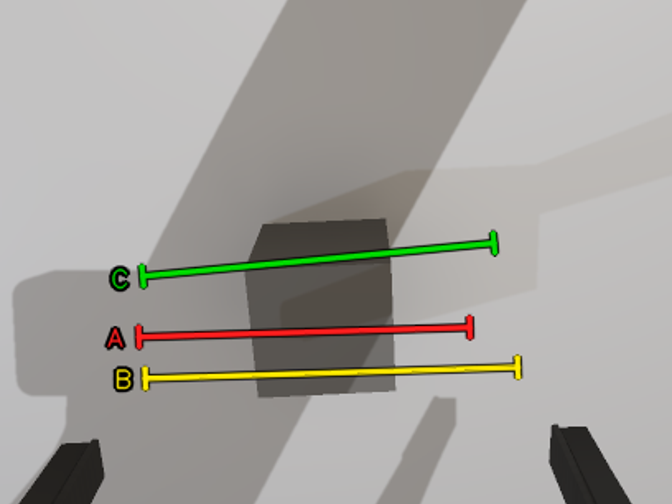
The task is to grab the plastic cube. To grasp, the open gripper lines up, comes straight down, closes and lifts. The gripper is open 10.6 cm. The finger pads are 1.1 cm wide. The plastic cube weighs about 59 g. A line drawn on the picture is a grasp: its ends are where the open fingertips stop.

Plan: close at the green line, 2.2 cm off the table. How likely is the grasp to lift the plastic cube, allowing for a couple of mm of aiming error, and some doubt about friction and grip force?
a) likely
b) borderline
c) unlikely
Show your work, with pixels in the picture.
Open fingertips: (142, 276) and (493, 243)
Way in: clear.
The fingers overlap it by 1.9 cm from their tips.
Width at the pads: 4.0 cm
Once gripped, the pads press on it head-on.
Weight: about 59 g
Center of mass: (325, 303), 1.7 cm horizontally from the middle of where it's gripped
The pads can hold that.
Answer: a
